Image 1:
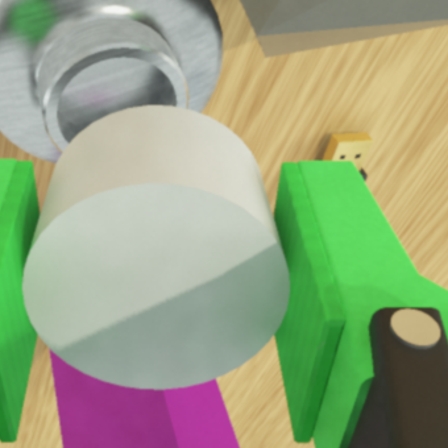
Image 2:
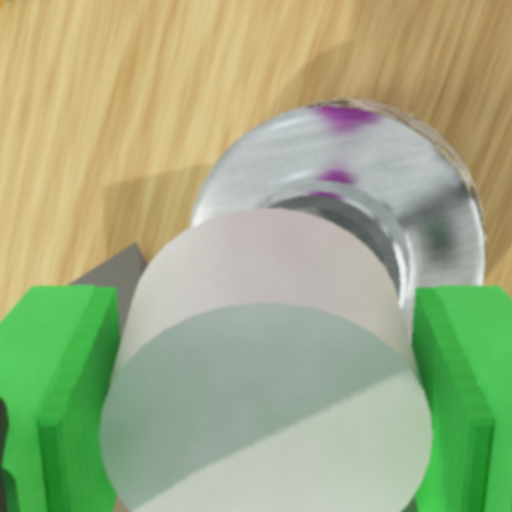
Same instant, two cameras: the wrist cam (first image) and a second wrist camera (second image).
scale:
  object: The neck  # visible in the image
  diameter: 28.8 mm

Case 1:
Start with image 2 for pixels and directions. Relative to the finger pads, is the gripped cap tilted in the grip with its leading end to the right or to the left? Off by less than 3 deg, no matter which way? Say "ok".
ok

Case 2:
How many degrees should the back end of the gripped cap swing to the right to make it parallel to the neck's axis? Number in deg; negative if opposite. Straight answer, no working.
-13.6

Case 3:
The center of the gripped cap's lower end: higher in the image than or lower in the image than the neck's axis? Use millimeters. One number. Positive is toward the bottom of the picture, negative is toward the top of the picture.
-0.3

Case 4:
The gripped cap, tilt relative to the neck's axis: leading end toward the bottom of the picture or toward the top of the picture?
Up

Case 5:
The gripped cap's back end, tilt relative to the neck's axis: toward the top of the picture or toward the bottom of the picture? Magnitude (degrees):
Down, 12.1 deg
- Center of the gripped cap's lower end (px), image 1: (157, 204)
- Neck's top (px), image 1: (118, 111)
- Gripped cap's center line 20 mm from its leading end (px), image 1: (156, 281)
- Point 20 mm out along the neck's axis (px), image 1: (140, 179)
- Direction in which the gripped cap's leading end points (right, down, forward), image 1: [-0.01, -0.54, 0.84]
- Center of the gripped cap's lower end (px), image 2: (265, 332)
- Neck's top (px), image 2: (314, 281)
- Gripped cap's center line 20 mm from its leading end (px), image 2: (265, 427)
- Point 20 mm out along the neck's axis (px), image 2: (286, 320)
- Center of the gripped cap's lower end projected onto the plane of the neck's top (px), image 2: (305, 278)
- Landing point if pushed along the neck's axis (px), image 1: (125, 112)

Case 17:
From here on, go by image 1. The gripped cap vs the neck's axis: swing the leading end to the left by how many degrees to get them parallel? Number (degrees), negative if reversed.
10.4

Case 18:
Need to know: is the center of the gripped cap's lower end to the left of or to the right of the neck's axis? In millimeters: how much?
Right, 1.2 mm

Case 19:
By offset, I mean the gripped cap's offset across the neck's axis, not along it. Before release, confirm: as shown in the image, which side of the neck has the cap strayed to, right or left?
Right
